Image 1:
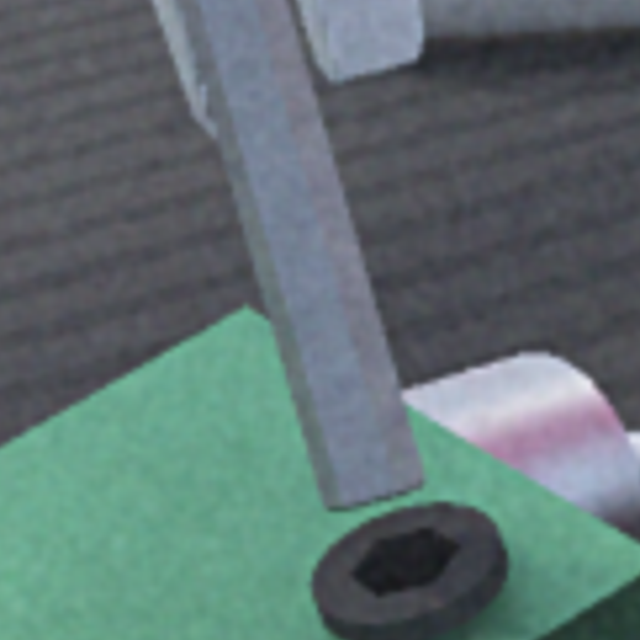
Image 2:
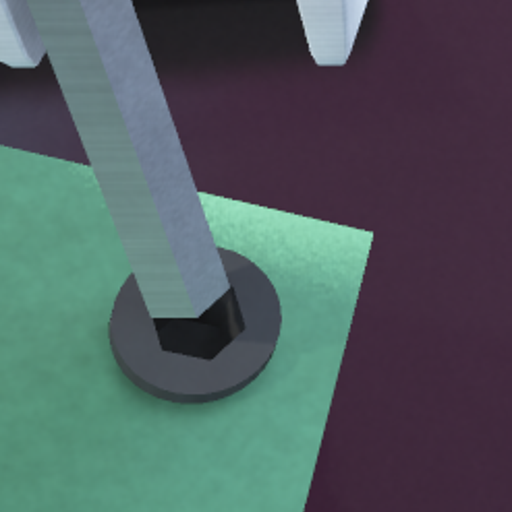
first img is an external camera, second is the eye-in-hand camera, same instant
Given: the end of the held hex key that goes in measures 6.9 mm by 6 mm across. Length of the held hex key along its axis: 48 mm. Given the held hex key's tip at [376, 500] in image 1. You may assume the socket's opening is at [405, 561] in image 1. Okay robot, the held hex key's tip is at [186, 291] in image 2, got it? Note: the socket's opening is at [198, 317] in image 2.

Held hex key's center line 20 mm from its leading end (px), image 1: [289, 197]
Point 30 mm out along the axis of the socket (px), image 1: [258, 156]
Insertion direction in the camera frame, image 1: [0.34, 0.88, 0.34]
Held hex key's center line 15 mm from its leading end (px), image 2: [136, 154]
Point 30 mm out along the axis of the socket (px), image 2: [250, 138]
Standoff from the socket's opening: 4.1 mm
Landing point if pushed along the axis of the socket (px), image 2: [181, 312]
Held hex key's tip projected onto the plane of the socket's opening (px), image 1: [395, 552]
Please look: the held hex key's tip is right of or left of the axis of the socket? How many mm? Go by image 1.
0.4 mm left
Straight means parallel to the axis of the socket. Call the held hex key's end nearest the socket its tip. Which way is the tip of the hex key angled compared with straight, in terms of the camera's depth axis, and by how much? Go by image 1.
Toward the camera, 27°
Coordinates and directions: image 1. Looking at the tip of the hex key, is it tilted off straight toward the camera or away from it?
Toward
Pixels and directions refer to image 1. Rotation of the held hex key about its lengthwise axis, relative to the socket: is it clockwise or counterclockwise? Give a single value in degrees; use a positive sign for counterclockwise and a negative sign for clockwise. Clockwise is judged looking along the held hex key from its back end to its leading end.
0
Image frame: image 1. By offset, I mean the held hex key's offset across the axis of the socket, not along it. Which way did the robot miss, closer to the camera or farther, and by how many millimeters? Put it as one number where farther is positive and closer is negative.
+1.3 mm
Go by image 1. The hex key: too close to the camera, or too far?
Too far
